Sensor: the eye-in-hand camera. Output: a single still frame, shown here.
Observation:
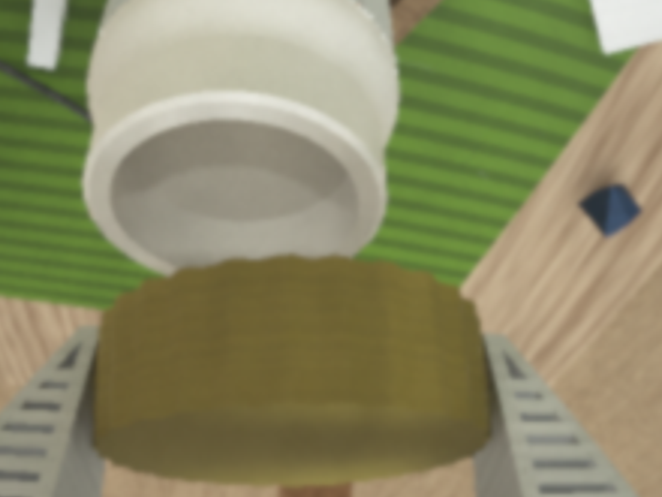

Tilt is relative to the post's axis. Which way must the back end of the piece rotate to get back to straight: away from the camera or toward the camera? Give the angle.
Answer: Toward the camera, 9.6°
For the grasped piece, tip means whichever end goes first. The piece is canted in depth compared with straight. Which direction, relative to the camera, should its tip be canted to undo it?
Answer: Away from the camera
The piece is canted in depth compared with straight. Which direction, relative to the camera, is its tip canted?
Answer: Toward the camera
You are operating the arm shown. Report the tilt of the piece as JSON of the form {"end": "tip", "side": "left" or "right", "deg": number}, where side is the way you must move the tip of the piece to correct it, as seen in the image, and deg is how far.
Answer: {"end": "tip", "side": "right", "deg": 2.9}
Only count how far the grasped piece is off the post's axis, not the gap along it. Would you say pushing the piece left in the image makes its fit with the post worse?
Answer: No
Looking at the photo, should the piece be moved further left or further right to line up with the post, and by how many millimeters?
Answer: Further left, 10 mm
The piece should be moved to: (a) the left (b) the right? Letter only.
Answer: a
